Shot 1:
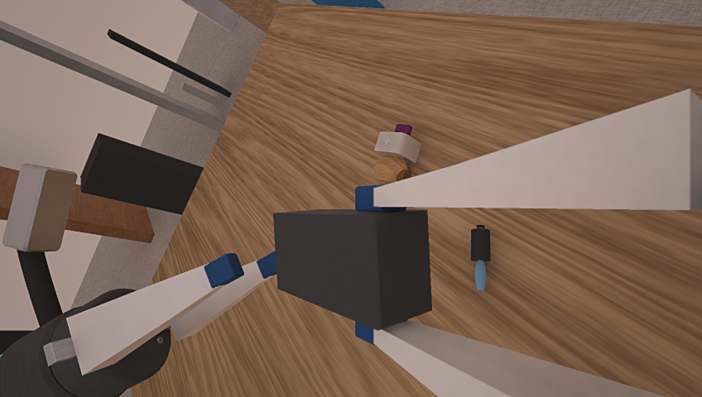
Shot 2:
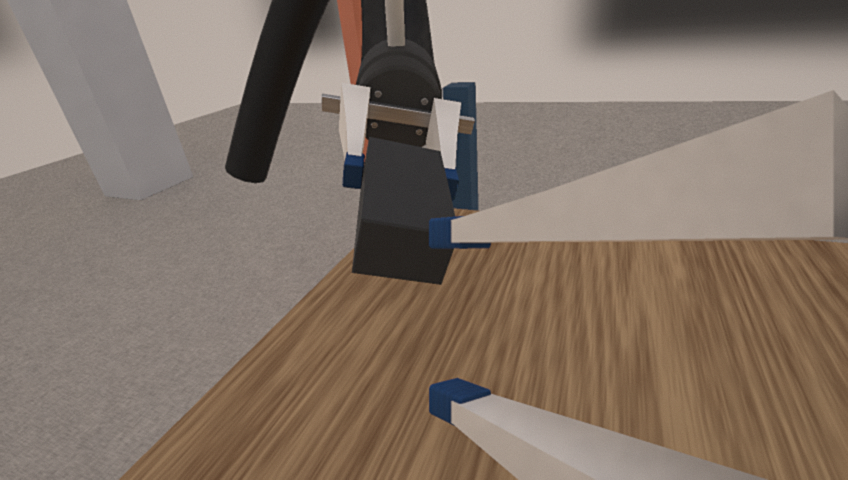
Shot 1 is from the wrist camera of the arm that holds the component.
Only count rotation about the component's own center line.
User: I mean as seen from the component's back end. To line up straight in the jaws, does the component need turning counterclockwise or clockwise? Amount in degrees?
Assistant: 3.4° clockwise
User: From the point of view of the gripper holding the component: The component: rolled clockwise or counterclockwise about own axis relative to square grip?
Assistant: Counterclockwise
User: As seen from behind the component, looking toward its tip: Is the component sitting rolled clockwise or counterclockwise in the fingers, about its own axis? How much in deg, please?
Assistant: 3.4° counterclockwise
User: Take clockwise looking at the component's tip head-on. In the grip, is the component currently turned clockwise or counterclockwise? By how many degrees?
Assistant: 3.4° clockwise
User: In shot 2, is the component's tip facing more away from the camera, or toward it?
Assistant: Toward
